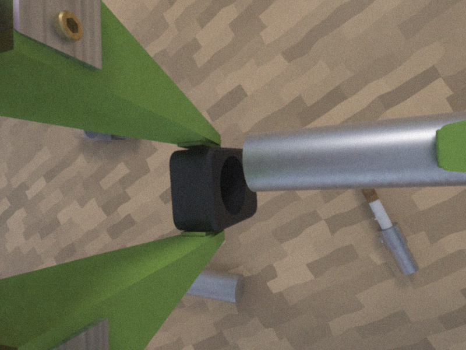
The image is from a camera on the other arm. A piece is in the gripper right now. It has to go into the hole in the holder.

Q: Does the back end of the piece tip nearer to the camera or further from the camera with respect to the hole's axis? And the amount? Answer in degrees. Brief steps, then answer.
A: If it were straight, the piece would be seen about 68° from end-on
It's seen about 71° from end-on
Its back end leans 71 - 68 = 3° further from the camera, so its tip points nearer to the camera
Answer: Further, 3°

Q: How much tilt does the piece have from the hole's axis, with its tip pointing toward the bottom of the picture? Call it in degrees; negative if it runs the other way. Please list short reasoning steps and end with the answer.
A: Tip at (253, 162)
50 mm back along its center line: (379, 154)
If it were straight, that would be at (379, 154)
The difference has a component of 0.1 px toward the bottom of the picture
At about 2.7 px/mm, that's 0.1 / 2.7 = 0.0 mm
Its back end leans asin(0.0 / 50) = 0° that way
Answer: 0

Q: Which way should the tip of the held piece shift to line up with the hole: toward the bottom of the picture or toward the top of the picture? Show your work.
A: Tip at (253, 162), hole at (234, 185)
Gap along the axis ≈ 12.7 mm
Pushed straight in, it lands at (227, 164)
Its miss has a component of 20.9 px toward the top of the picture
Scale that way ≈ 2.16 px/mm
Offset = 20.9 / 2.16 = 9.7 mm
Answer: Down

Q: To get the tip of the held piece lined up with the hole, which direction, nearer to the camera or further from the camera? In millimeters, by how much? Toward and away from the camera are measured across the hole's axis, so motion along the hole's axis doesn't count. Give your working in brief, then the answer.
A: Tip at (253, 162), hole at (234, 185)
Gap along the axis ≈ 12.7 mm
Pushed straight in, it lands at (227, 164)
Its miss has a component of 5.7 px nearer to the camera
Scale that way ≈ 0.95 px/mm
Offset = 5.7 / 0.95 = 6.0 mm
Answer: Further, 6.0 mm

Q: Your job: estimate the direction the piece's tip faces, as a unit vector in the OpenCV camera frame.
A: [-0.92, 0.05, 0.39]
